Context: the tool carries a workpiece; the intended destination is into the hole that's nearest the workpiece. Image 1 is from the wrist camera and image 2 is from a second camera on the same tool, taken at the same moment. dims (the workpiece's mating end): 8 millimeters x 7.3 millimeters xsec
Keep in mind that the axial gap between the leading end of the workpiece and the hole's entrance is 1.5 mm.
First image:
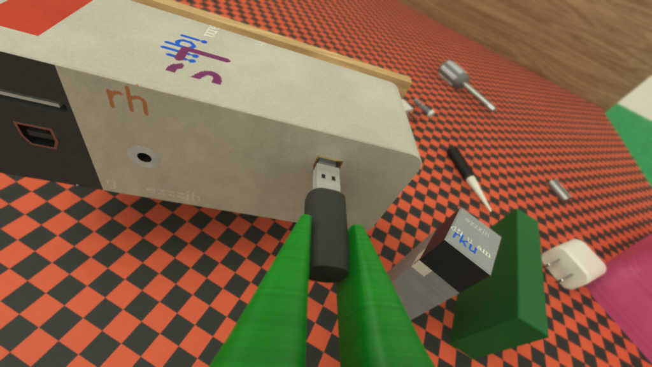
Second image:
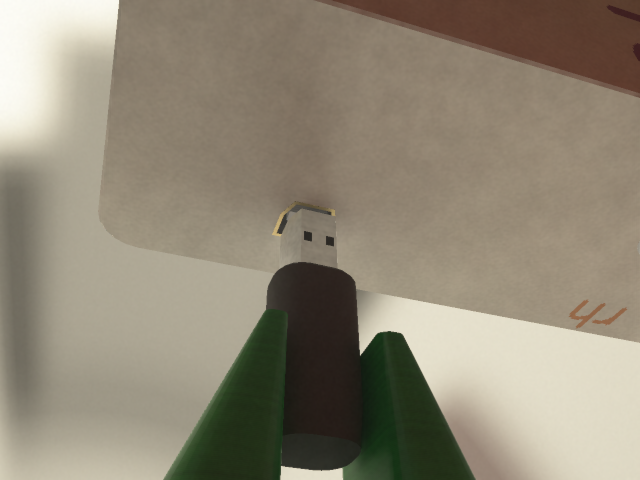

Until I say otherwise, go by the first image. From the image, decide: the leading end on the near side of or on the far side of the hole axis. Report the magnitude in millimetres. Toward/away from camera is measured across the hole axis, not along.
0.9 mm to the far side
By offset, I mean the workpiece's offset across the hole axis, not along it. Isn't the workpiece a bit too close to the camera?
No
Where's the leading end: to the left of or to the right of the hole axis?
Left
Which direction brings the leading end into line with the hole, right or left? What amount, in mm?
0.7 mm right
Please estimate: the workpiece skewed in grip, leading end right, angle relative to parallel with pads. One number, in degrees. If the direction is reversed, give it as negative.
0
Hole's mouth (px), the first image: [326, 166]
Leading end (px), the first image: [324, 171]
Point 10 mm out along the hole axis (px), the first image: [327, 188]
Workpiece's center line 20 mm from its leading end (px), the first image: [325, 219]
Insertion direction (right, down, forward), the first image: [-0.01, -0.75, 0.66]
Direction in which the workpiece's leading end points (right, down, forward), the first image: [-0.01, -0.75, 0.66]
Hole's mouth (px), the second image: [307, 223]
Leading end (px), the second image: [311, 226]
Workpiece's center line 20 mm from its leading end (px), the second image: [311, 331]
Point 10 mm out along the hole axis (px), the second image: [306, 271]
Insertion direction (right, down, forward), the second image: [-0.01, -0.75, 0.66]
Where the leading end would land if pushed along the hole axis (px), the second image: [311, 219]
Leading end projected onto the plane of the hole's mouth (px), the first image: [324, 168]
